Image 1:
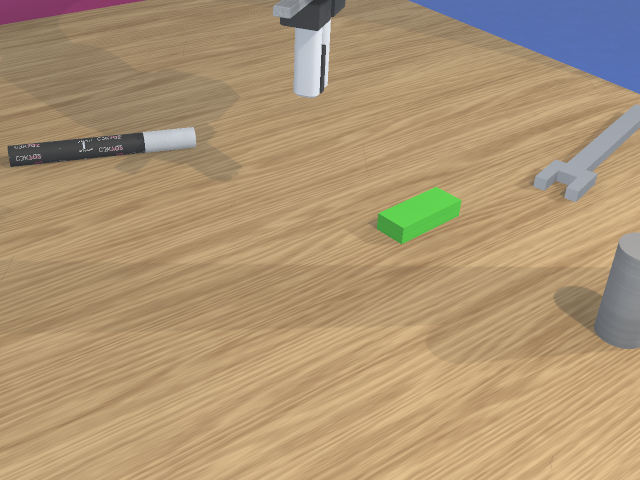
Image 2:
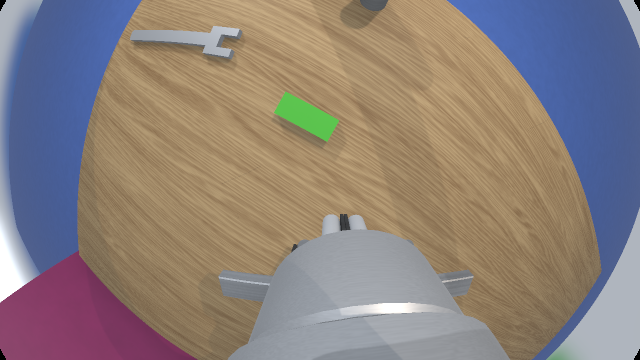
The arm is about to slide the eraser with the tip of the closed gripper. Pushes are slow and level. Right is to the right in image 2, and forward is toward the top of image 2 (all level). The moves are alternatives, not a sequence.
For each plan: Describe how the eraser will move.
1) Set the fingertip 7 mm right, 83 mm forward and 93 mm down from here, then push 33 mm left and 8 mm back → It slides, and turns clockwise by about 20° (seen from above).
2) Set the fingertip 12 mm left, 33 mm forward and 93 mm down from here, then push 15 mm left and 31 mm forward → It slides, and turns counterclockwise by about 25° (seen from above).
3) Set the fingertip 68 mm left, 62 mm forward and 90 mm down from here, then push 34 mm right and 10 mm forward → It slides, and turns clockwise by about 20° (seen from above).
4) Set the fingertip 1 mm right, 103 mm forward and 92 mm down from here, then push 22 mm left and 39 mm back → It slides, and turns clockwise by about 40° (seen from above).
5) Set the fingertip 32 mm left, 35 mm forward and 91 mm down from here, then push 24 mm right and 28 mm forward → It slides, and turns counterclockwise by about 35° (seen from above).
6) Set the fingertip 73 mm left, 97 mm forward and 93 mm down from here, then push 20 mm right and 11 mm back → It slides along with almost no turn.
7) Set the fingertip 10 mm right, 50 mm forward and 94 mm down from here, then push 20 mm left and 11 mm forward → It slides along with almost no turn.
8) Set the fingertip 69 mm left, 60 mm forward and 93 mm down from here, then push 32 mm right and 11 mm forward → It slides, and turns clockwise by about 15° (seen from above).
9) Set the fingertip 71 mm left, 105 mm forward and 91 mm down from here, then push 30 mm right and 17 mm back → It slides, and turns clockwise by about 15° (seen from above).
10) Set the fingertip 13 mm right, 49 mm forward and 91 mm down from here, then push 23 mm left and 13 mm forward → It slides along with almost no turn.
